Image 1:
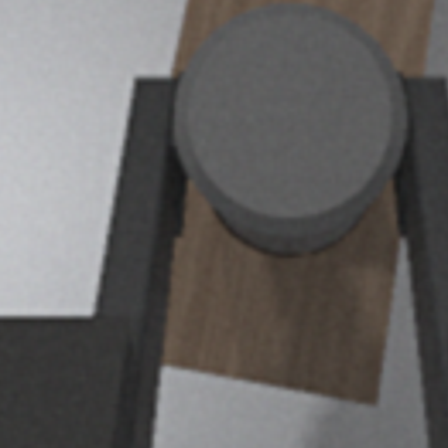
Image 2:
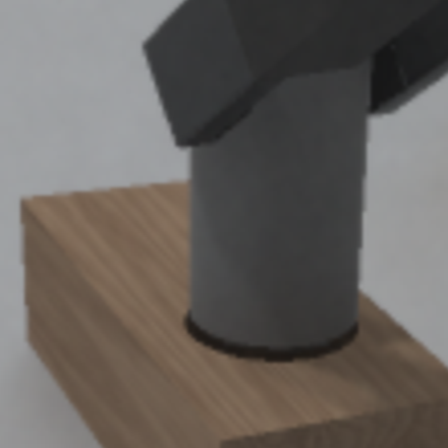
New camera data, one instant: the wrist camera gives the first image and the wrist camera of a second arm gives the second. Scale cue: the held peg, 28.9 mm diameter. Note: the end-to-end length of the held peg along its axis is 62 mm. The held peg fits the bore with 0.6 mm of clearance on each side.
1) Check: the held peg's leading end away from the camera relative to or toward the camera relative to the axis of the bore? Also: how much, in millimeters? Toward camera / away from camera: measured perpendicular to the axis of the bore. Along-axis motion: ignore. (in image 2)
0 mm
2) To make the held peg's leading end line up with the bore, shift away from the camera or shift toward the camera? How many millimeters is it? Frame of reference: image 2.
0 mm
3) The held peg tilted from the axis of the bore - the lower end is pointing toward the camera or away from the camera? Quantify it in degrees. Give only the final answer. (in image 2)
0 degrees
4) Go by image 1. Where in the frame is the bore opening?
(289, 168)
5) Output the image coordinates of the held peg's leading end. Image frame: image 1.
(291, 167)
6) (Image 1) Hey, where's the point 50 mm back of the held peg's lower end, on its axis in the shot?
(290, 126)
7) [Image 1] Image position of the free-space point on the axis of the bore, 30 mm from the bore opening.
(289, 147)
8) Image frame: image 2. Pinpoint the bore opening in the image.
(271, 322)
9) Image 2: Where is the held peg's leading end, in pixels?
(273, 320)
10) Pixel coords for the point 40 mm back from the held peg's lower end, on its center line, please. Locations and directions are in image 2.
(280, 95)
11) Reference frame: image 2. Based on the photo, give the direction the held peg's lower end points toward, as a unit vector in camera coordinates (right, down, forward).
[-0.08, 0.87, 0.49]
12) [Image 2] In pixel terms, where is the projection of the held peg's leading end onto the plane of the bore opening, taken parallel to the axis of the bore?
(273, 321)
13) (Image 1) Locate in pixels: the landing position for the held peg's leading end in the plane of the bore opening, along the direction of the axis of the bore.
(291, 167)
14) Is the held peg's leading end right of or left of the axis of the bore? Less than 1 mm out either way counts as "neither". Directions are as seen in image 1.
neither
